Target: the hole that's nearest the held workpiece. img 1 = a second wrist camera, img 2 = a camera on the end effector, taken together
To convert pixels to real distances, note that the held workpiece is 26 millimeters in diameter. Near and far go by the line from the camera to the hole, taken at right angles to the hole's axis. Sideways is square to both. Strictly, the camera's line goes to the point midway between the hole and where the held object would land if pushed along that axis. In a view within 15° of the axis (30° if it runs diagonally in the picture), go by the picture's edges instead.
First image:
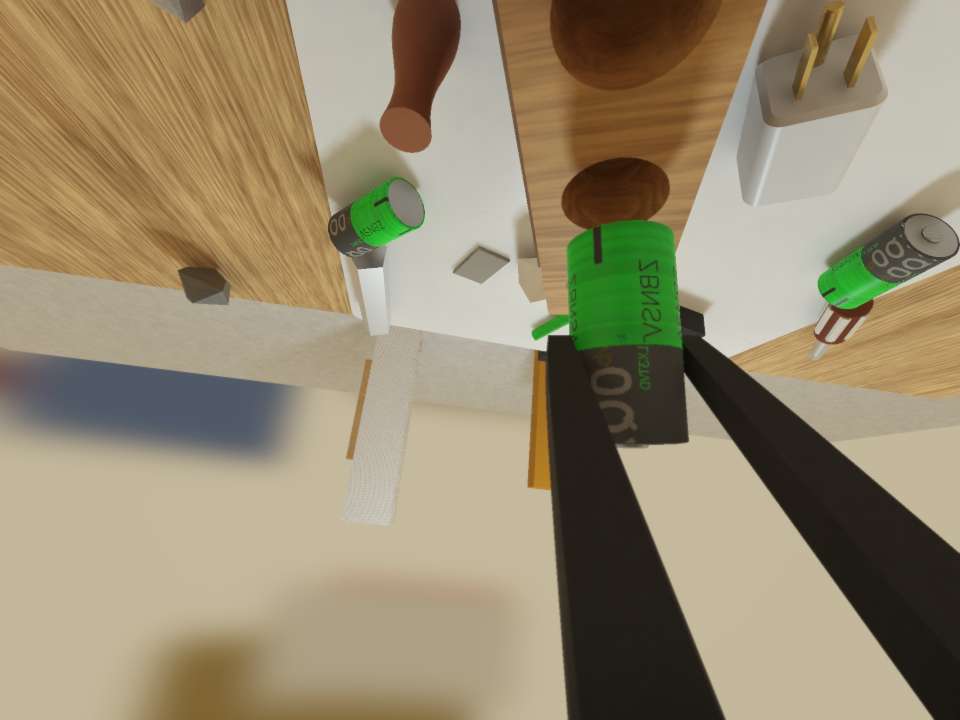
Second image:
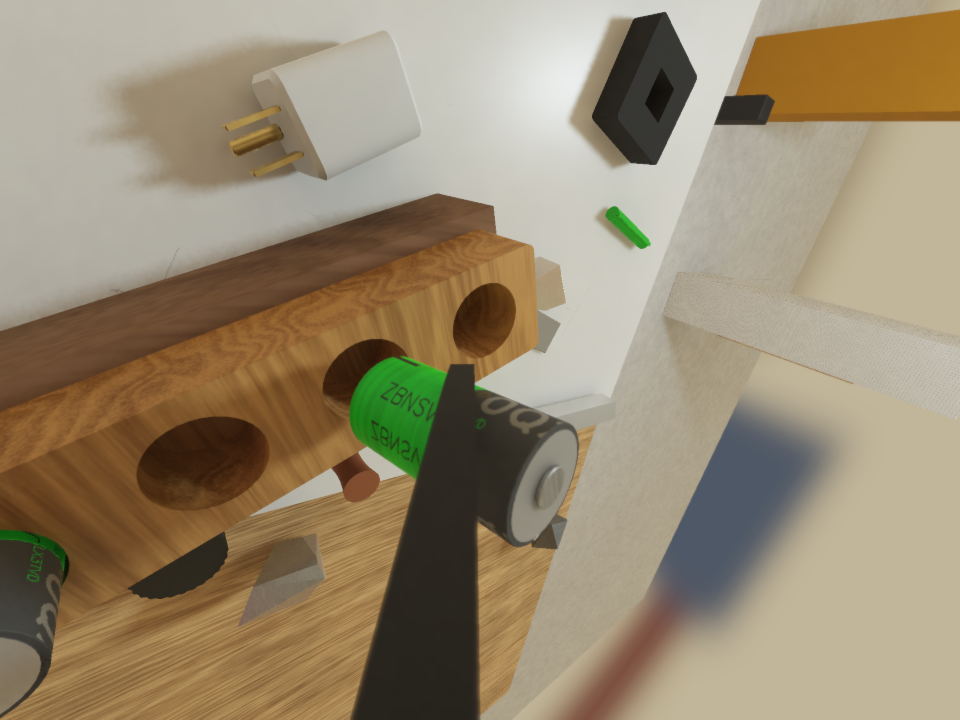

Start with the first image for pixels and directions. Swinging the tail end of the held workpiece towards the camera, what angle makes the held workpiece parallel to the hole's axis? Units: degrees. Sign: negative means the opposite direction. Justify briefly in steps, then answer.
If it were straight, the held workpiece would be seen about 54° from end-on
It's seen about 67° from end-on
Its tail end leans 67 - 54 = 13° farther from the camera, so its leading end points closer to the camera
Answer: 13

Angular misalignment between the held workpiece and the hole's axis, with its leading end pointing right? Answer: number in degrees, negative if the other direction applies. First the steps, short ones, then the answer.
Leading end at [618, 243]
50 mm back along its center line: [628, 441]
If it were straight, that would be at [622, 438]
The difference has a component of 6.0 px right
At about 4.68 px/mm, that's 6.0 / 4.68 = 1.3 mm
Its tail end leans asin(1.3 / 50) = 1° that way, so its leading end points left
Answer: -1
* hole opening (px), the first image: [613, 199]
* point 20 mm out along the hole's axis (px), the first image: [614, 262]
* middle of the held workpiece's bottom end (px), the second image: [390, 401]
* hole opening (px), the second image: [369, 381]
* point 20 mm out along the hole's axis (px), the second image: [401, 415]
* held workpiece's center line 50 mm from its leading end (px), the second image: [547, 485]
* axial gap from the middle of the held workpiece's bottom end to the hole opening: 14.2 mm
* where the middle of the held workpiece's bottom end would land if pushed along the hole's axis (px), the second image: [369, 379]
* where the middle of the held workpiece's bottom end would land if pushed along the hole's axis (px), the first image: [617, 199]

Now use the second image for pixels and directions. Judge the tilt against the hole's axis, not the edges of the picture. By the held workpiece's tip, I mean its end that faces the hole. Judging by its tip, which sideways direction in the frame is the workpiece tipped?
Left

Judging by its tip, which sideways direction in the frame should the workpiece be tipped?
Right
